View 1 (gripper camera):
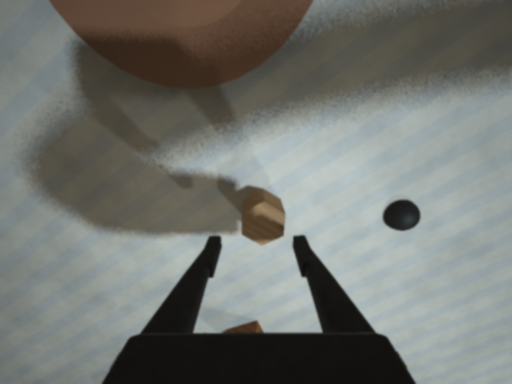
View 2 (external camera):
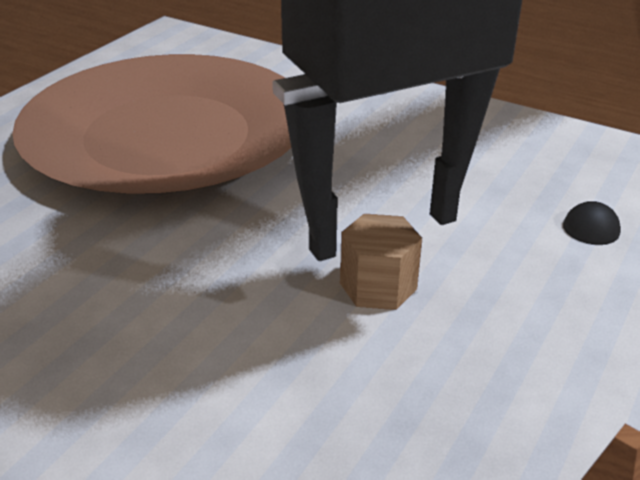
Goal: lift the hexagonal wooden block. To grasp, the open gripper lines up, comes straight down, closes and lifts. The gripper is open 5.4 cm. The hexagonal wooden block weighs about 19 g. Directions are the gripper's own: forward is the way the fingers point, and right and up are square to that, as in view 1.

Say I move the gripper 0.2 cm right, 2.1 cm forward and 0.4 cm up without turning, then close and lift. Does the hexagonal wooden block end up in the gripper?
Yes

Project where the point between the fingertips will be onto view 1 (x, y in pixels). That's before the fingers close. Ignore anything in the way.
(259, 223)

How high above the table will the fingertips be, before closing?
1.9 cm

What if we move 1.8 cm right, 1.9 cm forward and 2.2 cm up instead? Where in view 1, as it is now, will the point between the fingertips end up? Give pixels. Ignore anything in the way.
(278, 205)

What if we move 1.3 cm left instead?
(240, 241)
